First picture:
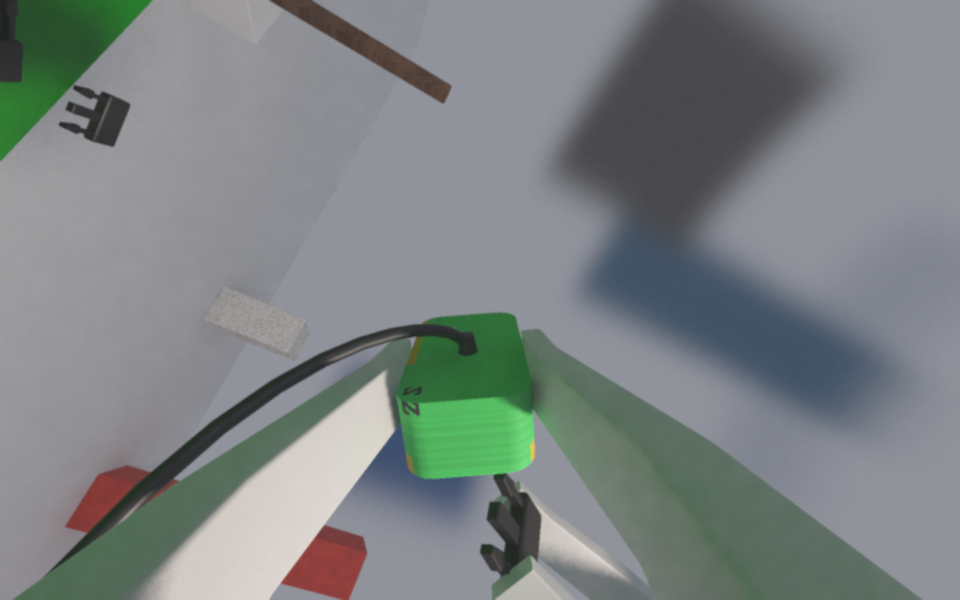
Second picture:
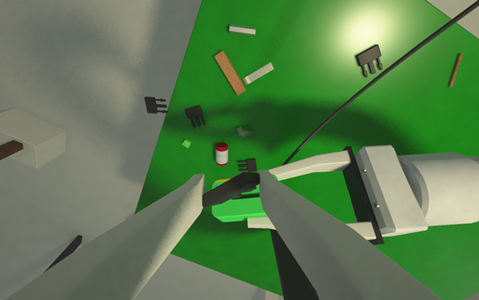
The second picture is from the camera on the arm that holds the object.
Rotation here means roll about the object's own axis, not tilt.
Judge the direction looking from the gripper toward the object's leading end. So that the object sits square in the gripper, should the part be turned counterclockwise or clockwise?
Clockwise
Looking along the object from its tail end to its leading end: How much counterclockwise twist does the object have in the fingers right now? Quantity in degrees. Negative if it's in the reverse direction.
22.5
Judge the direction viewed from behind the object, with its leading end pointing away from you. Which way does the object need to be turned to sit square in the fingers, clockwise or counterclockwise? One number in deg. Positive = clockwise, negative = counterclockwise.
22.5
